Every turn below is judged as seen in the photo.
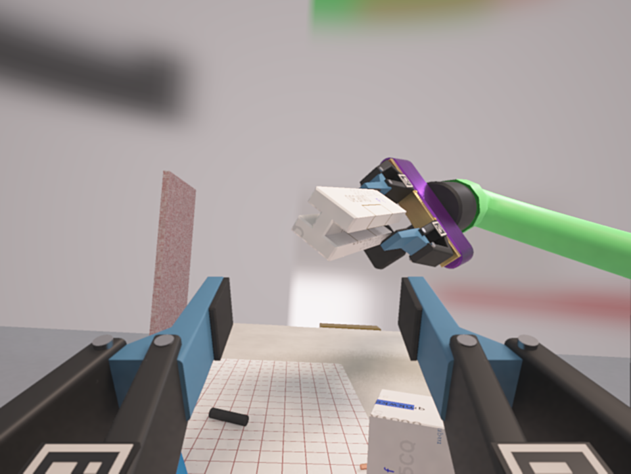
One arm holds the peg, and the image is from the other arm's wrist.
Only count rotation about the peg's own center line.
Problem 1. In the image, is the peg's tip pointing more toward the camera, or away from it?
Toward
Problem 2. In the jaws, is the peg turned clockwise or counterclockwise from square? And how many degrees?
Counterclockwise, 19 degrees
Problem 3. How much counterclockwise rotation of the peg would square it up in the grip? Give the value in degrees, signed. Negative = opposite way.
-19
